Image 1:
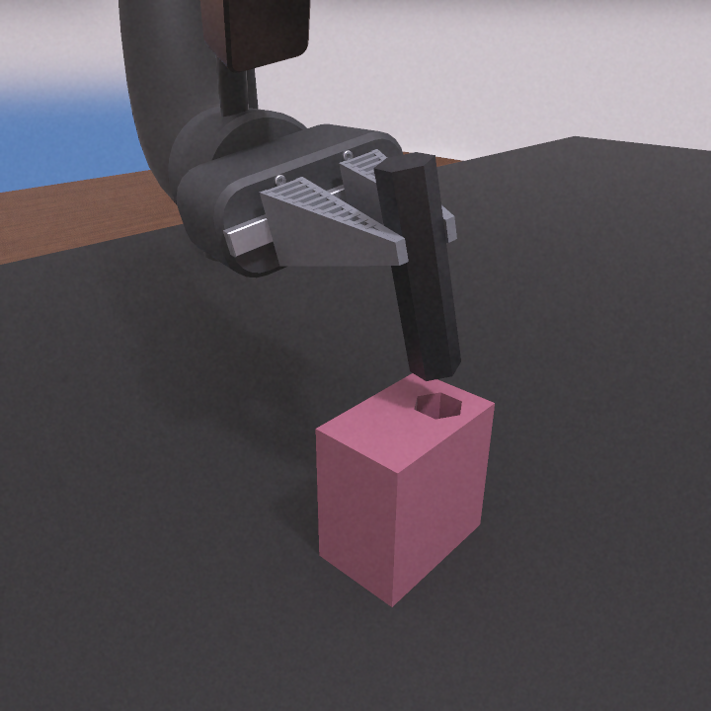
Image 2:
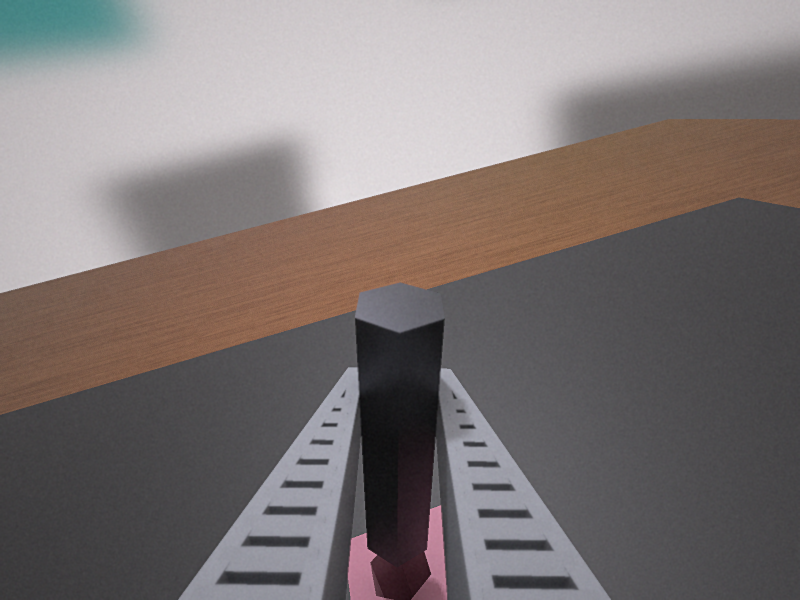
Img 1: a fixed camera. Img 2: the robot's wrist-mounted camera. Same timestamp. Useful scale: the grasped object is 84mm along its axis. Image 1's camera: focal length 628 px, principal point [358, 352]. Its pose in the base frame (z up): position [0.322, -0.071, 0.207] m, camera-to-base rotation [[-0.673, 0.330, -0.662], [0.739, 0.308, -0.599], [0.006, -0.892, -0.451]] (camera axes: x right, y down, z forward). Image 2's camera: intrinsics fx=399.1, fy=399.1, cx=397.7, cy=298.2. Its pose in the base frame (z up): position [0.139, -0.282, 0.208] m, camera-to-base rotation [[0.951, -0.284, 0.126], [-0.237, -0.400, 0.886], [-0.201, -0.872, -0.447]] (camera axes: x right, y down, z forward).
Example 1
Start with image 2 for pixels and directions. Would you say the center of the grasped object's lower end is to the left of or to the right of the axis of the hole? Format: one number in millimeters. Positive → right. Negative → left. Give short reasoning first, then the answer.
Tip at [397, 531], hole at [399, 568]
Gap along the axis ≈ 19.6 mm
Pushed straight in, it lands at [408, 566]
Its miss has a component of 9.0 px right
Scale that way ≈ 3.02 px/mm
Offset = 9.0 / 3.02 = 3.0 mm
=> 3.0
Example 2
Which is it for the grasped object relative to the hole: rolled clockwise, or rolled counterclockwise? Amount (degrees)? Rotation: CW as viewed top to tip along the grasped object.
15° clockwise
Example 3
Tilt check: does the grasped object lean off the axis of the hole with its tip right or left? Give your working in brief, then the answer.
Tip at [397, 531]
50 mm back along its center line: [398, 418]
If it were straight, that would be at [359, 415]
The difference has a component of 35.8 px right
At about 3.89 px/mm, that's 35.8 / 3.89 = 9.2 mm
Its top leans asin(9.2 / 50) = 11° that way, so its tip points left
=> Left
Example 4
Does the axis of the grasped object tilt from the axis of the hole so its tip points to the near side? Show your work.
Tip at [397, 531]
50 mm back along its center line: [398, 418]
If it were straight, that would be at [359, 415]
The difference has a component of 13.8 px to the near side
At about 2.65 px/mm, that's 13.8 / 2.65 = 5.2 mm
Its top leans asin(5.2 / 50) = 6° that way, so its tip points to the far side
=> No
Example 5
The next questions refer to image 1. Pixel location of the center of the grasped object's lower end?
[435, 366]
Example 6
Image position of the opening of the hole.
[438, 405]
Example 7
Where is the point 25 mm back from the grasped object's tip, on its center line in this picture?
[427, 313]
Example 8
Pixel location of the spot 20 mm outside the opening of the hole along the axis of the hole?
[441, 363]
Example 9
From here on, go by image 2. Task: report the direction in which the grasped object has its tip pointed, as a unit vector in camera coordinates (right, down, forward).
[-0.01, 0.87, 0.49]
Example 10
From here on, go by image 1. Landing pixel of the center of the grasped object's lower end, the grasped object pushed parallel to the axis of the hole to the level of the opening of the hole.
[432, 407]
